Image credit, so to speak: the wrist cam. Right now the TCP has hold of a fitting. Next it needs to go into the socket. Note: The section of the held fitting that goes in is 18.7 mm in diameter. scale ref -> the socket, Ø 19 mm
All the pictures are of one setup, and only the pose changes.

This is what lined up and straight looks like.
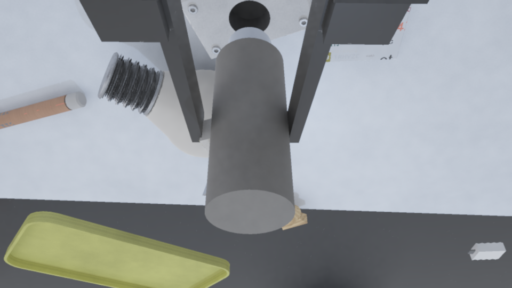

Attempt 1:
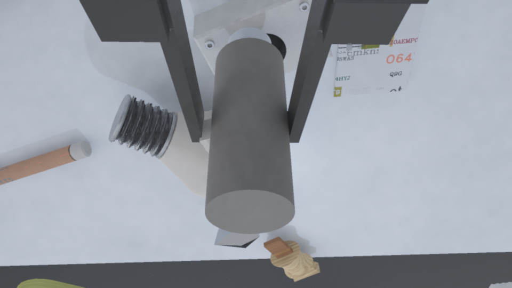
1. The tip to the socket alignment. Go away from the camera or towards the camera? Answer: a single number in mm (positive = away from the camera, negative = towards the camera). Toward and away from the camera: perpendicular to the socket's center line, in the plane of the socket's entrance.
9.6
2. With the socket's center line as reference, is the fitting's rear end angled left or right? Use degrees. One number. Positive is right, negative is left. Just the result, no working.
-5
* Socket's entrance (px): (265, 52)
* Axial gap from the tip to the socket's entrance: 7.5 mm

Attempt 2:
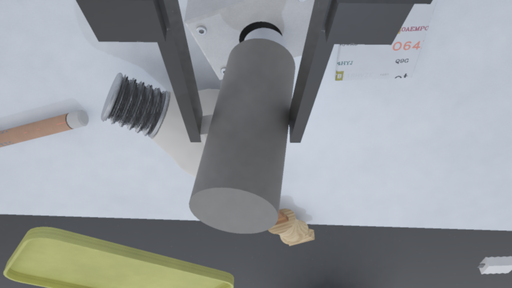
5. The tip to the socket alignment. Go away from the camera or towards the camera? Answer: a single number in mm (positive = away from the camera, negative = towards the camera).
-0.1
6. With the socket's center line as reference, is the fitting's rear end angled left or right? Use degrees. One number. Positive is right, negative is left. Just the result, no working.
-8
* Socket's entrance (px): (260, 40)
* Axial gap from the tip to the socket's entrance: 3.7 mm

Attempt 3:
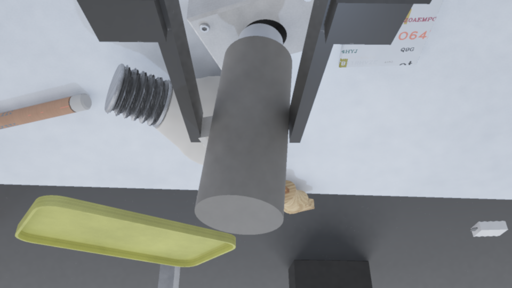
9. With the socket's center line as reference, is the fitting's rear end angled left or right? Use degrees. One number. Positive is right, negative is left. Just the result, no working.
-5
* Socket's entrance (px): (264, 36)
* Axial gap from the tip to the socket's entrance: 2.5 mm

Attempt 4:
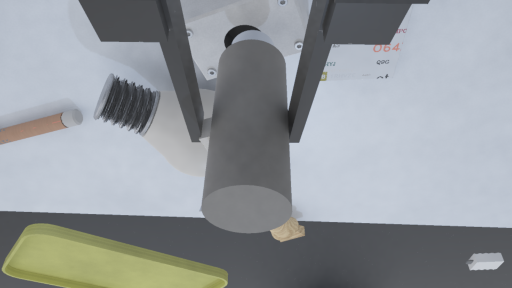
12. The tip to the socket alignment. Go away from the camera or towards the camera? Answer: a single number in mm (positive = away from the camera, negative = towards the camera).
4.8
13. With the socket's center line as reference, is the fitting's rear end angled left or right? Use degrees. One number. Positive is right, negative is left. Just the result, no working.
-2
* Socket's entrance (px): (244, 42)
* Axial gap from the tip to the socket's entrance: 9.9 mm

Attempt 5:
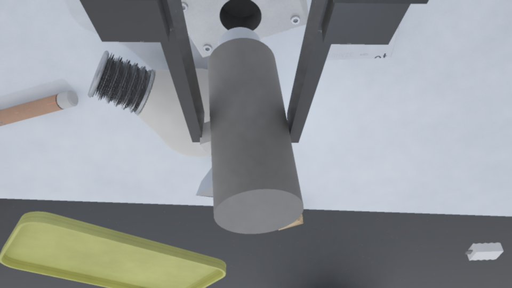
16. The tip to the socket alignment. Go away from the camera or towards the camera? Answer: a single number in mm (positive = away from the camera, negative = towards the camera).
-2.0
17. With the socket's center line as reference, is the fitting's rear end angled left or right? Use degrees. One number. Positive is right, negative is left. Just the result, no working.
5
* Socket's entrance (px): (240, 16)
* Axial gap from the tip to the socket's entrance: 17.3 mm

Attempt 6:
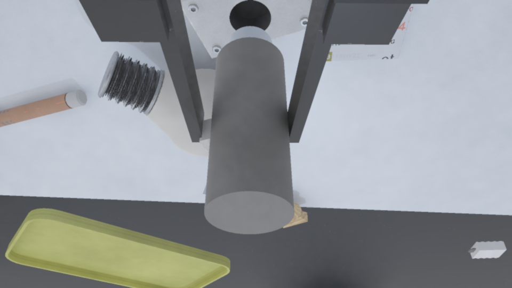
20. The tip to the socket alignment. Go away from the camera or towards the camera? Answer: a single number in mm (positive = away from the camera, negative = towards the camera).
0.0
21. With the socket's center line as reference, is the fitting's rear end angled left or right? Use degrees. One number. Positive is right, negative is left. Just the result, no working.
0
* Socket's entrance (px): (250, 18)
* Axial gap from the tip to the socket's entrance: 17.6 mm

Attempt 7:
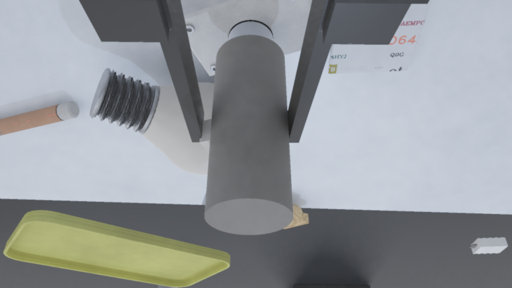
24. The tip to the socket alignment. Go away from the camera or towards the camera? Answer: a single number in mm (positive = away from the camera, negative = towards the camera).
-0.1
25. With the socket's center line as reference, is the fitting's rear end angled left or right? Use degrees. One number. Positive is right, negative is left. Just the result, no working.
-1
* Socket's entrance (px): (250, 37)
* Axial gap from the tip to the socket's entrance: 0.2 mm
